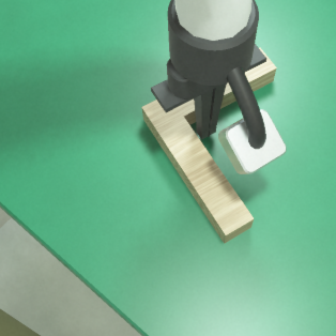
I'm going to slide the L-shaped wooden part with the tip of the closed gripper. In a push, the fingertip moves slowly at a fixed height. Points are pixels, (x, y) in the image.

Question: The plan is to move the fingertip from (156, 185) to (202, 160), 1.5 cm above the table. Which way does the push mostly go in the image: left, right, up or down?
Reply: right

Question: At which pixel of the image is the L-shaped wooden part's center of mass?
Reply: (207, 131)

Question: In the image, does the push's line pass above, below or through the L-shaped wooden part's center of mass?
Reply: Below it

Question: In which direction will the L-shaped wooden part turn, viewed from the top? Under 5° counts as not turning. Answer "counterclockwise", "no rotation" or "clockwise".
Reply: counterclockwise
